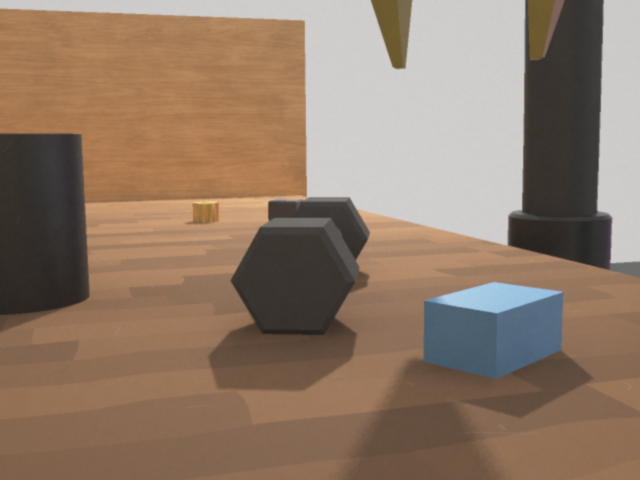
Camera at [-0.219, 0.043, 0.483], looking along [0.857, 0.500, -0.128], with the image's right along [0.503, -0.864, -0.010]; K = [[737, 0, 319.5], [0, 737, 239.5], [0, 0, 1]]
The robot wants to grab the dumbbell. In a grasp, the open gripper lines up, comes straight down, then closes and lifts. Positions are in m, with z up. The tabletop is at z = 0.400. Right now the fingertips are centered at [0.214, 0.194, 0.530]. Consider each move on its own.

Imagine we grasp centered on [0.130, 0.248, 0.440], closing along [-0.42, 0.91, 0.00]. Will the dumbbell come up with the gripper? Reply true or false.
false

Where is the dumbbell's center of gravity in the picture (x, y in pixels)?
[314, 251]

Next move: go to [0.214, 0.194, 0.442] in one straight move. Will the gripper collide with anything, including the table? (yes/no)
no
